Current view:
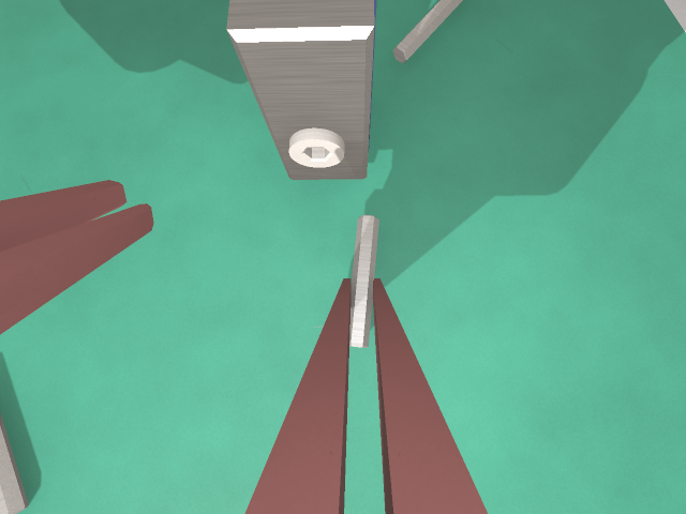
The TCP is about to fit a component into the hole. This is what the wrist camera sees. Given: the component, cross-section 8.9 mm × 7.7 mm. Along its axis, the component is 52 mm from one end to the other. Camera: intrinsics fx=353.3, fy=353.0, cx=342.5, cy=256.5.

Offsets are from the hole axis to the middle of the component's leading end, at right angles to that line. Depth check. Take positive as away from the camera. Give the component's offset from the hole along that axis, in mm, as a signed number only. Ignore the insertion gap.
+28.3
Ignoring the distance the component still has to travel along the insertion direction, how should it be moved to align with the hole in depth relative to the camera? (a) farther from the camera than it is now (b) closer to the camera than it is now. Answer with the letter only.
b
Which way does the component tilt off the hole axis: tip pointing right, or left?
Right
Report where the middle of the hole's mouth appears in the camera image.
(316, 154)
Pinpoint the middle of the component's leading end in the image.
(368, 217)
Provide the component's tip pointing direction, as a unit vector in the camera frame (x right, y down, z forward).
[0.10, -0.97, 0.23]
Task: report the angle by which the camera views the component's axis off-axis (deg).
70°
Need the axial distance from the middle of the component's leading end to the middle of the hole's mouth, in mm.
12.5 mm
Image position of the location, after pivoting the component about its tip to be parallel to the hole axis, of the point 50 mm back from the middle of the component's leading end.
(368, 342)
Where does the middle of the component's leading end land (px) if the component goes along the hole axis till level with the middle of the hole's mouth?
(368, 189)
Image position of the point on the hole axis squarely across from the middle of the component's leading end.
(315, 188)
